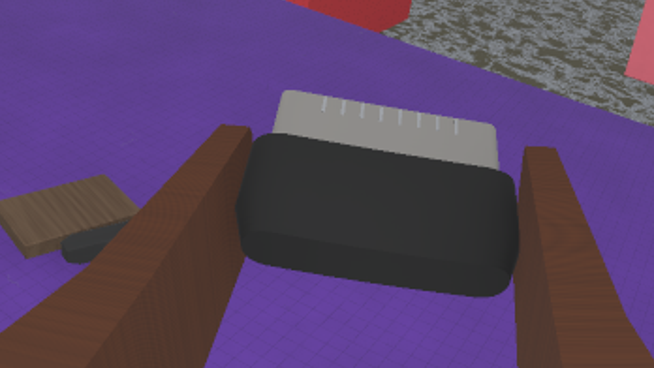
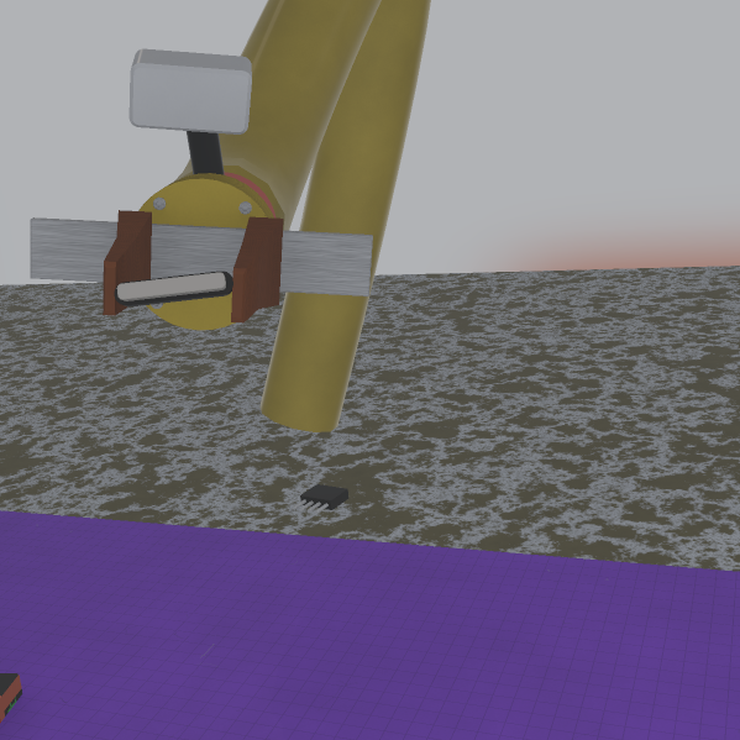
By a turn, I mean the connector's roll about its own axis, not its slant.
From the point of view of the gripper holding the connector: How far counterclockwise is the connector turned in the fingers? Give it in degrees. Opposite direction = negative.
-10
